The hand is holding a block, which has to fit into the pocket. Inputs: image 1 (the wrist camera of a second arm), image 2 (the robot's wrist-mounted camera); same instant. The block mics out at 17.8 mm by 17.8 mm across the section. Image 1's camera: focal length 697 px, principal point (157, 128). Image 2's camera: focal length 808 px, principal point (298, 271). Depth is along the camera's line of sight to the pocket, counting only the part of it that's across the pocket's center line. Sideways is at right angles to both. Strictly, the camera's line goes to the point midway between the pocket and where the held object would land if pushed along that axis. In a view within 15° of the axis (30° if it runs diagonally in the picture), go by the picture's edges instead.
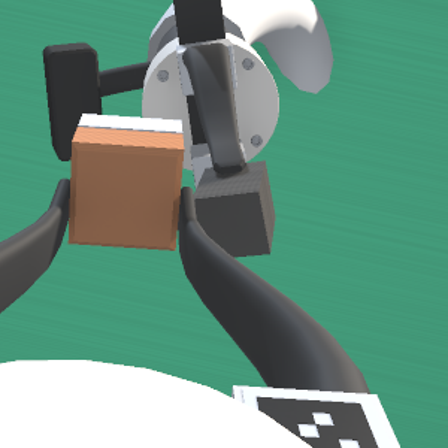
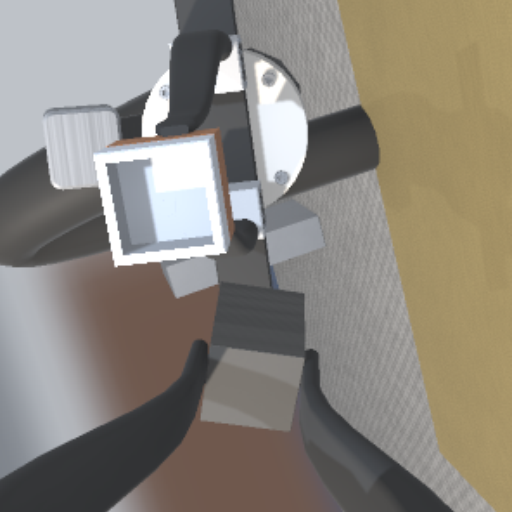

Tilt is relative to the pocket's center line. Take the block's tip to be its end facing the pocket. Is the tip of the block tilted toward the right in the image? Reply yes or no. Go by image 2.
no
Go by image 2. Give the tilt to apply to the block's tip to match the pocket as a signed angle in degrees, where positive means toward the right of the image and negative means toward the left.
+5.1°
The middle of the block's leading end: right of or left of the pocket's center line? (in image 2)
Right
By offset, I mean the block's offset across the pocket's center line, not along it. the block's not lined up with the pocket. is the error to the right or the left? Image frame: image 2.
to the right
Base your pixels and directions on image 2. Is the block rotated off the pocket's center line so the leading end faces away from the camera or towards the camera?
Towards
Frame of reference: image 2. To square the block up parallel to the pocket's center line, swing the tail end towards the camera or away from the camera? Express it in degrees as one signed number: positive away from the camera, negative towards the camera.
-11.1
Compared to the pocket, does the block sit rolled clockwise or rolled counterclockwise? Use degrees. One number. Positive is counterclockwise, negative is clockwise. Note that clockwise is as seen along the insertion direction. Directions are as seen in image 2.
-16.3
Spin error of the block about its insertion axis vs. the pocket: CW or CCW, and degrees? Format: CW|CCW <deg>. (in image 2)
CW 16.3
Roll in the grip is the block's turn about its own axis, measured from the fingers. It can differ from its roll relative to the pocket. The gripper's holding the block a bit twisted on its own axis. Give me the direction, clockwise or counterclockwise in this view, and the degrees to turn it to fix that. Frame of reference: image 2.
Counterclockwise, 4.2°
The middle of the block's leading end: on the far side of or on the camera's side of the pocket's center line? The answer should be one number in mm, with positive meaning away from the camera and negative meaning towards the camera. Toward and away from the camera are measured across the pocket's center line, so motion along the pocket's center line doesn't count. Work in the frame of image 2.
15.5
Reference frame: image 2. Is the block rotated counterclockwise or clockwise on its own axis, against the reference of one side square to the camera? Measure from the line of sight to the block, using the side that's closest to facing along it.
Clockwise
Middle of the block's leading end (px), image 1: (230, 227)
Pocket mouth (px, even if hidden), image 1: (129, 162)
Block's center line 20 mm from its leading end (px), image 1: (239, 197)
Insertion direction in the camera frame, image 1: [-0.01, 0.29, -0.96]
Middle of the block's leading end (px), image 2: (257, 322)
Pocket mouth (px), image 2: (160, 204)
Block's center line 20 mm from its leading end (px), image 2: (252, 377)
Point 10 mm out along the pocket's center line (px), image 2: (152, 214)
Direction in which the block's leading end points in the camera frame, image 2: [0.00, -0.48, 0.88]
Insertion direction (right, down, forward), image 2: [0.01, -0.28, 0.96]
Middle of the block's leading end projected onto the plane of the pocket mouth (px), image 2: (257, 318)
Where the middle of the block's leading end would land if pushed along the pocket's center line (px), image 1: (231, 230)
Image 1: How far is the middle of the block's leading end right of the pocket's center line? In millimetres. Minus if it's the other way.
24.8
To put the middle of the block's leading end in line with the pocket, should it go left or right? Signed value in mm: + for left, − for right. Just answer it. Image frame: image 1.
24.8
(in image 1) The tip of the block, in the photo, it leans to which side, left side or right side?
left
